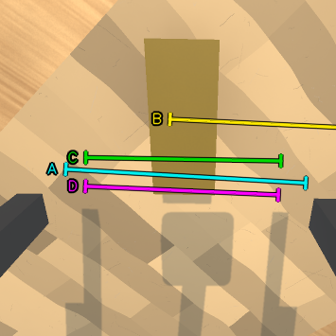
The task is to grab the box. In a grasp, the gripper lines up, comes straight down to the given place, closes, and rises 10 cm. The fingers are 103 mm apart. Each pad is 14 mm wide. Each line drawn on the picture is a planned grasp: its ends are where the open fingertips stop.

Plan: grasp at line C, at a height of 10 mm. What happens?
It's held firmly, and lifts cleanly.
